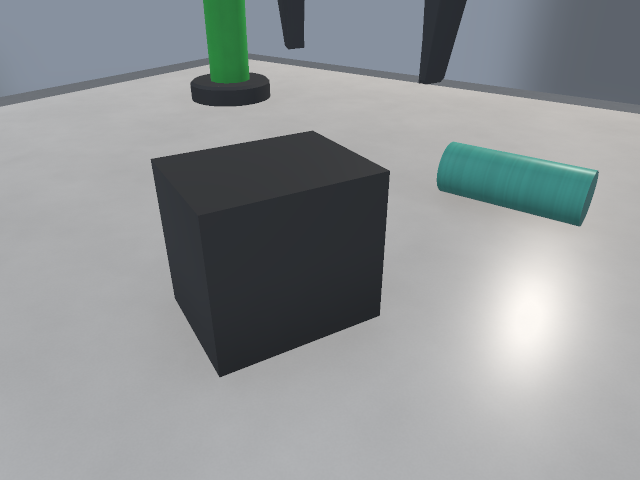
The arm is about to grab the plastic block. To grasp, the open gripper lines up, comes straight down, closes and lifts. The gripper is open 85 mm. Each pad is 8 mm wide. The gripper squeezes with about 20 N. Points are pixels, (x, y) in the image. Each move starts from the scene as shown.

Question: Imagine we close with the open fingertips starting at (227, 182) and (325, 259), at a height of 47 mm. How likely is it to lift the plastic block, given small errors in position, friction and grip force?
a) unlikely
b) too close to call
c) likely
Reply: c

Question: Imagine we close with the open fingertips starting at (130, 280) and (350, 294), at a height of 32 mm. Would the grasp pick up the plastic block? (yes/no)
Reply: no

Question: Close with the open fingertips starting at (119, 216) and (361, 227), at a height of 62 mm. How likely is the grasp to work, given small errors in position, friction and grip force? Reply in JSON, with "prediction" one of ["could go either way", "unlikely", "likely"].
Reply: {"prediction": "unlikely"}

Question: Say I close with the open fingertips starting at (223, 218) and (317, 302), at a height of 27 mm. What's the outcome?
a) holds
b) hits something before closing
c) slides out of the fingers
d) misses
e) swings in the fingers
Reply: a

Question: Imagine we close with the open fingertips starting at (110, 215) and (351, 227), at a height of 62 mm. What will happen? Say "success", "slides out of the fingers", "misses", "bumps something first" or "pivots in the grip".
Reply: slides out of the fingers

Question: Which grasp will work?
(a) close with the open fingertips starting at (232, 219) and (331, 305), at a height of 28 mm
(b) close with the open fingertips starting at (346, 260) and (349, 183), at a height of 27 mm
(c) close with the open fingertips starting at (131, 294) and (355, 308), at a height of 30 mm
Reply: (a)

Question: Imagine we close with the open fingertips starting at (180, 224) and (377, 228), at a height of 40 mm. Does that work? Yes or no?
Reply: No
